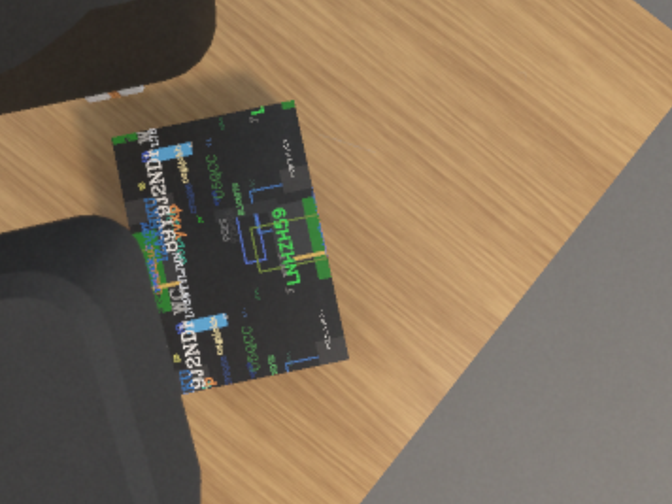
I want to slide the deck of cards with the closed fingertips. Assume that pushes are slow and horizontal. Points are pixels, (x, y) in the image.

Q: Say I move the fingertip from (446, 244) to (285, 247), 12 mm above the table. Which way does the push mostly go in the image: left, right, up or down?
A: left

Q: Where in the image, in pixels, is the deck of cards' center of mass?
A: (229, 246)

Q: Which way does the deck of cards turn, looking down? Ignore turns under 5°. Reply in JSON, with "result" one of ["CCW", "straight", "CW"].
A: {"result": "straight"}
